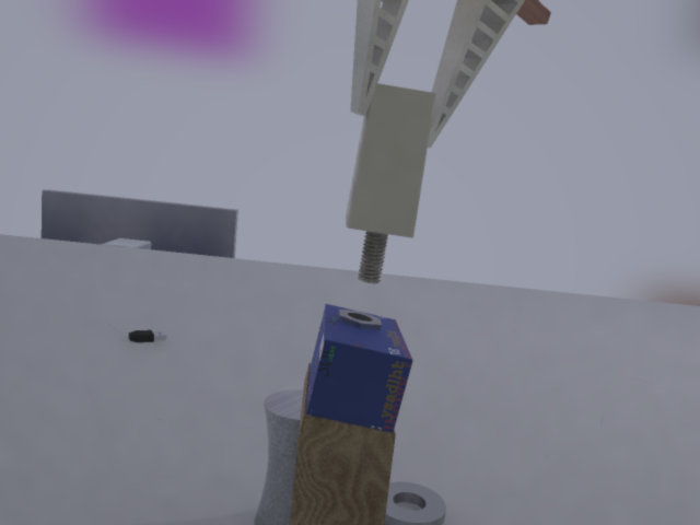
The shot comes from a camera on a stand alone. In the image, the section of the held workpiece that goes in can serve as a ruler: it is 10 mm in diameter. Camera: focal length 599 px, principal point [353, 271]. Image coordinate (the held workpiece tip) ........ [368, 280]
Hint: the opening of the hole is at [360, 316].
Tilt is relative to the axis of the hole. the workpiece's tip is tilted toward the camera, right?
no
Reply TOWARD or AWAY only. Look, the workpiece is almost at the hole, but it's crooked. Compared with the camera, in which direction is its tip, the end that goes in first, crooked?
AWAY
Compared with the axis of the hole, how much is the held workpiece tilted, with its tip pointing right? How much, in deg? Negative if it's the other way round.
5
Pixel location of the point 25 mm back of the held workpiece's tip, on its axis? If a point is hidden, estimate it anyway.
[379, 221]
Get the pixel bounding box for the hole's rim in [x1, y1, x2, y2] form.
[347, 312, 372, 321]
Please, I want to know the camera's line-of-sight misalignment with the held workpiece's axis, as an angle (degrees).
76°
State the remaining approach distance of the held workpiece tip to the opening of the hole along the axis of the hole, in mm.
15.9 mm
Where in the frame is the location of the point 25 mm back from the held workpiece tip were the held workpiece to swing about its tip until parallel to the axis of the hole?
[383, 221]
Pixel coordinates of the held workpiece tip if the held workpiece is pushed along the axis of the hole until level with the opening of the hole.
[359, 316]
